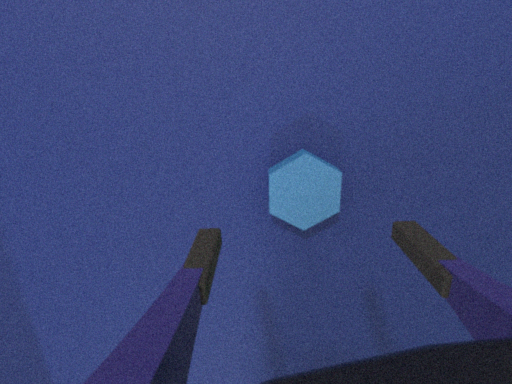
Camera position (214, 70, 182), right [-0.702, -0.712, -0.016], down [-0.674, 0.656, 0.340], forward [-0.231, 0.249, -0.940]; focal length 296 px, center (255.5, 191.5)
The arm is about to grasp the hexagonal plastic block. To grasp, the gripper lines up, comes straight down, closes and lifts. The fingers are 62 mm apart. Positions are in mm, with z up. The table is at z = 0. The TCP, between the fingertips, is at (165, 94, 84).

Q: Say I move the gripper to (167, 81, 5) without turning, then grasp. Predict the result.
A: A finger catches its edge, and pushes it aside.
